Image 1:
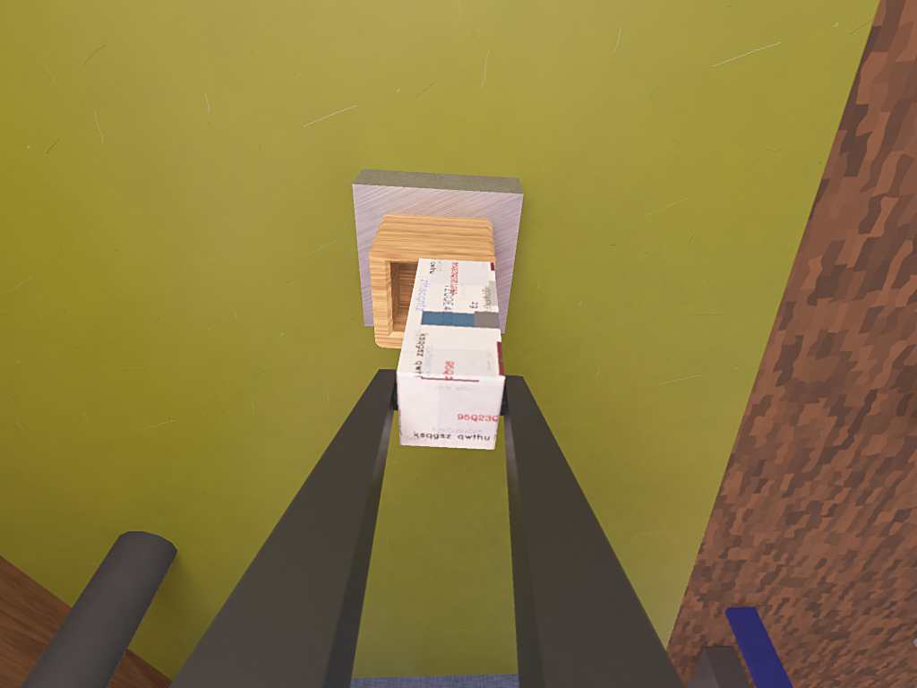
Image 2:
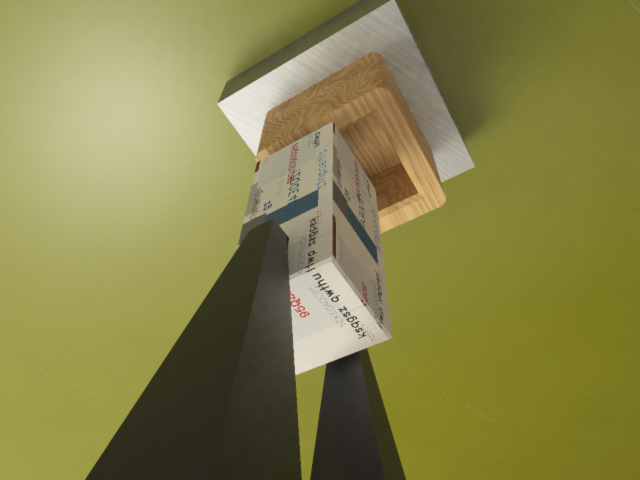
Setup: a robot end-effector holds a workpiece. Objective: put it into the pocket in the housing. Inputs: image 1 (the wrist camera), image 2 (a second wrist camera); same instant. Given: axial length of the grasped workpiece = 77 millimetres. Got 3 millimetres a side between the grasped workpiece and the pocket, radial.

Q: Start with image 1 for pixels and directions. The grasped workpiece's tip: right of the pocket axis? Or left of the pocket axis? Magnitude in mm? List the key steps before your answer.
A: Tip at [455, 292], pocket at [431, 303]
Gap along the axis ≈ 4.4 mm
Pushed straight in, it lands at [455, 287]
Its miss has a component of 22.2 px right
Scale that way ≈ 2.16 px/mm
Offset = 22.2 / 2.16 = 10.3 mm
Answer: Right, 10.3 mm
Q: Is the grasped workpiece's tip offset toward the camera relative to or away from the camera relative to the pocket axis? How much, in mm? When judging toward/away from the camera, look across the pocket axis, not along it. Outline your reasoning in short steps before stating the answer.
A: Image 1: tip at [455, 292], pocket at [431, 303]
Image 2: tip at [317, 175], pocket at [352, 180]
Let g be the gap along the axis, d the offset away from image 1's camera, and s the offset to the right in image 1
s ≈ 10.3 mm
In image 1 it looks -6.3 mm out along the axis: 0.53 g + 0.85 d - 0.04 s = -6.3
In image 2 it looks -2.6 mm out along the axis: 0.51 g - 0.34 d - 0.79 s = -2.6
Solving: g = 4.4 mm, d = -9.7 mm
Answer: Toward, 9.7 mm
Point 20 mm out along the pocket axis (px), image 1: [428, 327]
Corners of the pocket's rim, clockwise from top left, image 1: [389, 264], [474, 268], [469, 338], [392, 333]
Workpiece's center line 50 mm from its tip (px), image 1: [451, 361]
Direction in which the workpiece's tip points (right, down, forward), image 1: [0.02, -0.60, 0.80]
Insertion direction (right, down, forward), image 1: [0.02, -0.60, 0.80]
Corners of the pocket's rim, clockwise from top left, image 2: [283, 163], [374, 116], [419, 195], [334, 235]
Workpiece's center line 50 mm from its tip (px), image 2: [313, 259]
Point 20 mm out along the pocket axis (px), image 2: [354, 208]
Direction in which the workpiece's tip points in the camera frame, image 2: [0.02, -0.60, 0.80]
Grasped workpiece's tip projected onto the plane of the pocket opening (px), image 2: [317, 169]
